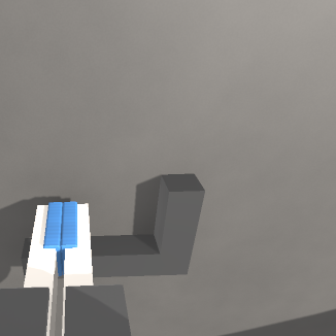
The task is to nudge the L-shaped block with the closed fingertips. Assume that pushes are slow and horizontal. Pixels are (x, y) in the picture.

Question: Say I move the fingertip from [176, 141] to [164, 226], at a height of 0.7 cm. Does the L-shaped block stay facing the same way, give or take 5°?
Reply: No.
